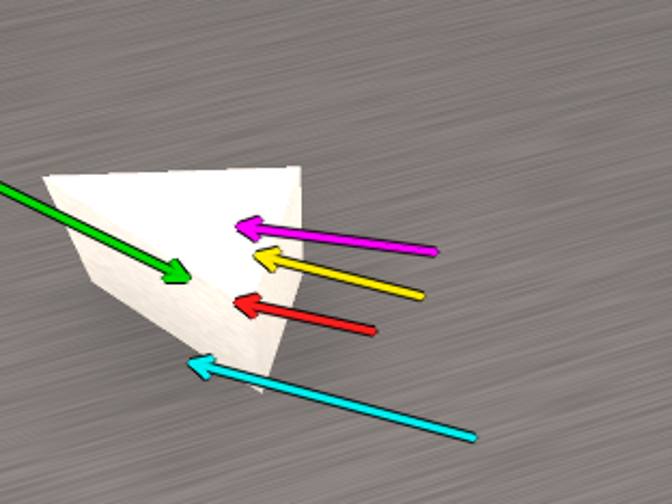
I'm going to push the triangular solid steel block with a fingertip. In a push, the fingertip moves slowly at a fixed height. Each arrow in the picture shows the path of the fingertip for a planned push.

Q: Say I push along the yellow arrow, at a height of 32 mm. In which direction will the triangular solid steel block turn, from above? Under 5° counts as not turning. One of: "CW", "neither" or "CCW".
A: neither
